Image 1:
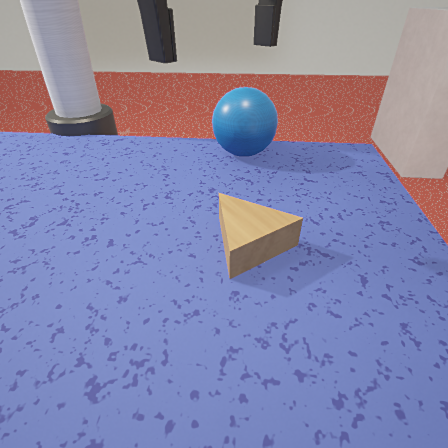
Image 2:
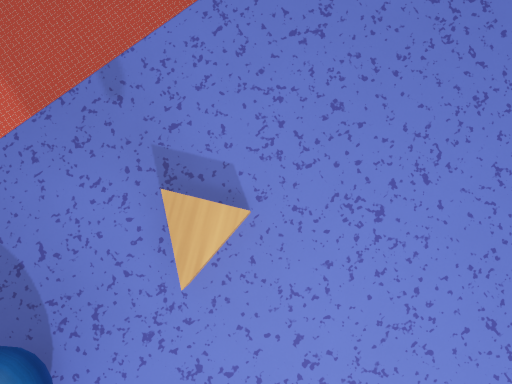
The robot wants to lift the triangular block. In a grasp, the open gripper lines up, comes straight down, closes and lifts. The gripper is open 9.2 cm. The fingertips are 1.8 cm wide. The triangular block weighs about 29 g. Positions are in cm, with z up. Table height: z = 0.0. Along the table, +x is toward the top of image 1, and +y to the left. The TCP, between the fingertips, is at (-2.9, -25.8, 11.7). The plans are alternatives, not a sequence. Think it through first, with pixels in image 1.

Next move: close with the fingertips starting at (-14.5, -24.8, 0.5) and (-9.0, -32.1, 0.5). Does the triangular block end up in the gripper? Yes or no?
Open fingertips: (205, 280) and (303, 226)
Their height above the table: 0.5 cm
Way in: clear.
The fingers overlap it by 2.0 cm from their tips.
Width at the pads: 6.0 cm
Once gripped, the pads press on it about 10° from head-on.
Weight: about 29 g
Center of mass: (249, 232), 1.6 cm horizontally from the middle of where it's gripped
The pads can hold that.
Answer: Yes

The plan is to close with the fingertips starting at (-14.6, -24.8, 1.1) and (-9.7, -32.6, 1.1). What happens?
Open fingertips: (205, 274) and (312, 225)
Their height above the table: 1.1 cm
Way in: clear.
The fingers overlap it by 1.4 cm from their tips.
Width at the pads: 6.1 cm
Once gripped, the pads press on it head-on.
Weight: about 29 g
Center of mass: (249, 232), 1.8 cm horizontally from the middle of where it's gripped
The pads can hold that.
Answer: It's held firmly, and lifts cleanly.

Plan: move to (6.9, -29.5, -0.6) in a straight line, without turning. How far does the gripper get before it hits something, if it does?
Path of the gripper's tip: (220, 52) to (253, 154)
Height above the table: 11.7 cm to -0.6 cm
After 6.6 cm, a finger hits the ball at (262, 96).
Answer: About 6.6 cm
